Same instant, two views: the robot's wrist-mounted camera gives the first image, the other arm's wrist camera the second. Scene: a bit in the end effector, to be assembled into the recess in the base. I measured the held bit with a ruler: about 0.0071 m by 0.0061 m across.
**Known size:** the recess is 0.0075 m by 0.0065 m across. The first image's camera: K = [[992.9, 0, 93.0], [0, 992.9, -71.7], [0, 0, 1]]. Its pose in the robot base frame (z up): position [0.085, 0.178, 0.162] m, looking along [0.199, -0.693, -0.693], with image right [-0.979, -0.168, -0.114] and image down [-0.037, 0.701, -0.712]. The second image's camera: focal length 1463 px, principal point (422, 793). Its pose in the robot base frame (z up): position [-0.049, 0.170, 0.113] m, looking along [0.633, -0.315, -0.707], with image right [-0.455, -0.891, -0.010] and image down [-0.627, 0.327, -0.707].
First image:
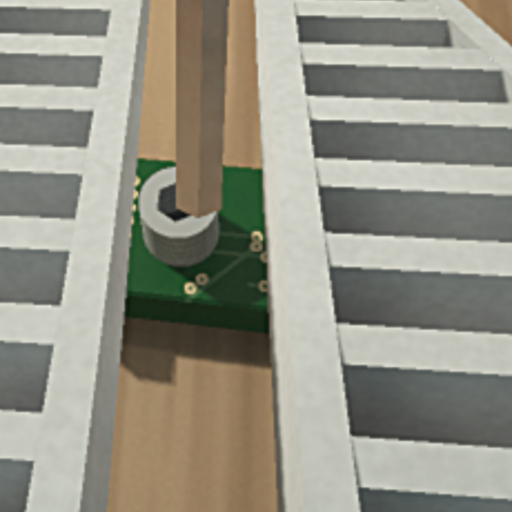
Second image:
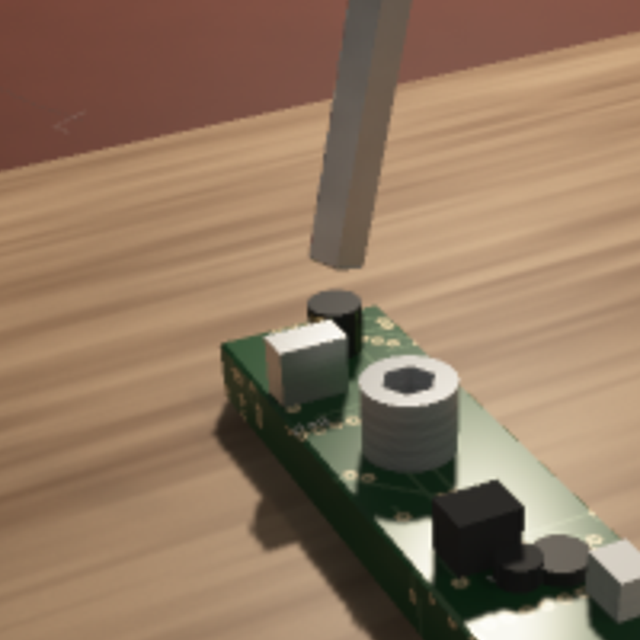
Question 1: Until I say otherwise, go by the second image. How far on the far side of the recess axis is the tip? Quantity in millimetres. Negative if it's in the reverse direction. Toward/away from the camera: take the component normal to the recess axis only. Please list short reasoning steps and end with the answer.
The second image: tip at (335, 259), recess at (408, 380)
The first image: tip at (198, 200), recess at (177, 201)
Let g be the gap along the axis, d the offset away from the second image's camera, and s the offset to the right in the second image
s ≈ -8.2 mm
In the second image it looks 13.2 mm out along the axis: 0.87 g + 0.49 d + 0.01 s = 13.2
In the first image it looks 2.8 mm across the axis (right is positive): -0.81 d + 0.59 s = 2.8
Solving: g = 20.6 mm, d = -9.4 mm
=> -9.4
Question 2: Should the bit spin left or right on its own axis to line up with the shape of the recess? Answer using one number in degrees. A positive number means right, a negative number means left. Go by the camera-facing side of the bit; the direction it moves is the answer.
-5
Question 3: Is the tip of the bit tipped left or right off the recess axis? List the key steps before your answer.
Tip at (335, 259)
20 mm back along its center line: (367, 71)
If it were straight, that would be at (325, 71)
The difference has a component of 41.7 px right
At about 9.71 px/mm, that's 41.7 / 9.71 = 4.3 mm
Its back end leans asin(4.3 / 20) = 12° that way, so its tip points left
=> left
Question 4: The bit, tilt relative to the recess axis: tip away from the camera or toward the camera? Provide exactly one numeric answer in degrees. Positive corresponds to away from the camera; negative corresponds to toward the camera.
-4
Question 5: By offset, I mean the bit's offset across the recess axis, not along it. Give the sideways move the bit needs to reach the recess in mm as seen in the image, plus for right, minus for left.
+8.2 mm
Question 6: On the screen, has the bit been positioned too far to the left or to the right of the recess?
It has been positioned too far to the left.
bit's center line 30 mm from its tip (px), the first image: (202, 27)
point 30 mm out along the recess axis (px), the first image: (166, 89)
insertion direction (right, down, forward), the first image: [0.11, 0.71, 0.69]
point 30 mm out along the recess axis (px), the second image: (404, 138)
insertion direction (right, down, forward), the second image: [0.01, 0.71, 0.71]
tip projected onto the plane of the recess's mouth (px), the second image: (344, 421)
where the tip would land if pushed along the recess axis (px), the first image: (203, 271)
